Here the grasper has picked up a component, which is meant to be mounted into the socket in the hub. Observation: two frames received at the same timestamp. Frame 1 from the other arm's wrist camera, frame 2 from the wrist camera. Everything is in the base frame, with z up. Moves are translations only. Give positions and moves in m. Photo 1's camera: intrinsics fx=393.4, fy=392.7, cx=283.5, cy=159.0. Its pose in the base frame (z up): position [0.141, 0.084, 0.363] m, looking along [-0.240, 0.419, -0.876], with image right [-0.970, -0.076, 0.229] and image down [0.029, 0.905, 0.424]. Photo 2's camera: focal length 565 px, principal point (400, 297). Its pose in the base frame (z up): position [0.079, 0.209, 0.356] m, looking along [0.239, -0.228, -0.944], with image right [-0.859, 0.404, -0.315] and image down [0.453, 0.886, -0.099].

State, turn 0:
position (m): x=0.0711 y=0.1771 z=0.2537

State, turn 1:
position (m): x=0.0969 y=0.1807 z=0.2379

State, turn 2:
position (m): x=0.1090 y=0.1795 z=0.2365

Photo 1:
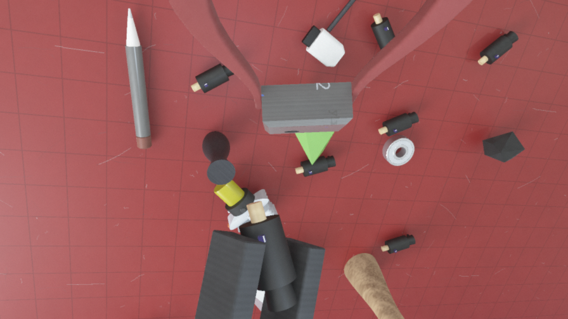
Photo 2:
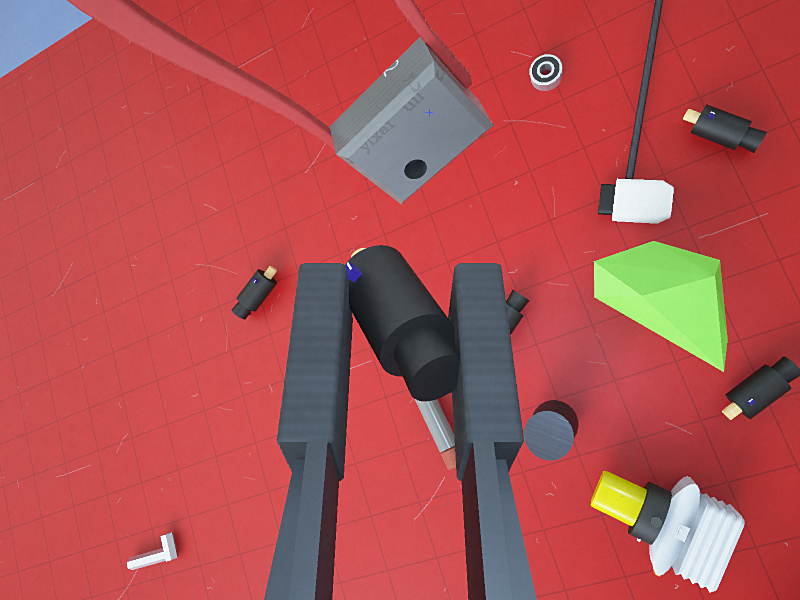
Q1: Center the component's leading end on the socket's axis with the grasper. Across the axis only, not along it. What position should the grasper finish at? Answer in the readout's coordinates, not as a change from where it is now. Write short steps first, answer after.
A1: Now at x=0.1090 y=0.1795 z=0.2365
Move by x=-0.0188 y=0.0035 z=-0.0065
x: 0.1090 - 0.0188 = 0.0902
y: 0.1795 + 0.0035 = 0.1830
z: 0.2365 - 0.0065 = 0.2300
So: x=0.0902 y=0.1830 z=0.2300

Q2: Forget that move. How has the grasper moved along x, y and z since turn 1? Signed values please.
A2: x=0.0121 y=-0.0012 z=-0.0014
